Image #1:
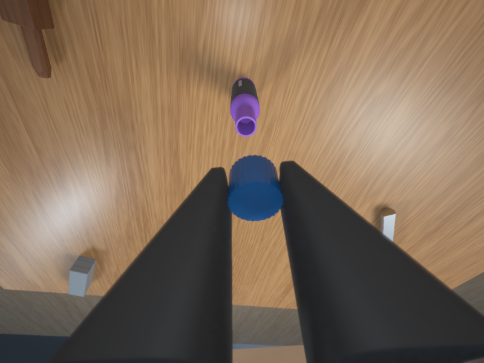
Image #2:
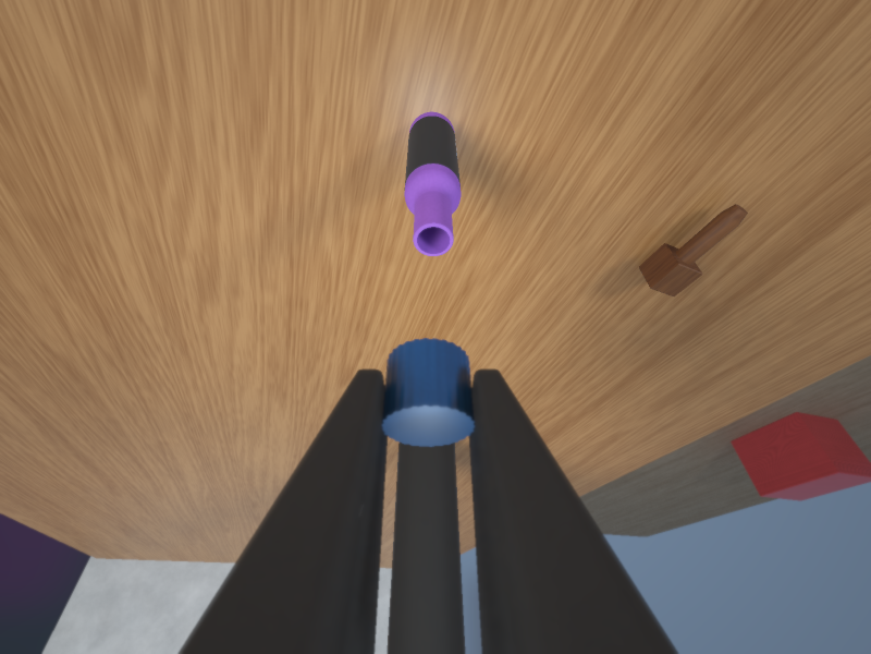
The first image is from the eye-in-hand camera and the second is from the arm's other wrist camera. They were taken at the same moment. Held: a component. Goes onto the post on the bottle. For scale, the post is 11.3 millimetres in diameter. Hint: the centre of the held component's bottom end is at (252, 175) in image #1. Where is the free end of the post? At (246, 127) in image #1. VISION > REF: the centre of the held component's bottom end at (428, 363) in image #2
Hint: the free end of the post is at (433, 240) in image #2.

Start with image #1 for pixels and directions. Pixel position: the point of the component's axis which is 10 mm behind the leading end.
(254, 193)
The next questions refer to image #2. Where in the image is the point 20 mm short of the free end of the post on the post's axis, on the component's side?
(434, 291)
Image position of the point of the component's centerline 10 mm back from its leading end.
(428, 407)
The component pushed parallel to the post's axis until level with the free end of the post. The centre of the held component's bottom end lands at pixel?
(428, 240)
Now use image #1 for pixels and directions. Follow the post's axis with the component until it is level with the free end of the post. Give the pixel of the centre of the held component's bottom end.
(248, 126)
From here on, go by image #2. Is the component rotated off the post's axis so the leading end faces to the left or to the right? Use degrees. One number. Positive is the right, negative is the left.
0.0
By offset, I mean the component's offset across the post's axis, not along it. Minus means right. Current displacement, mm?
1 mm
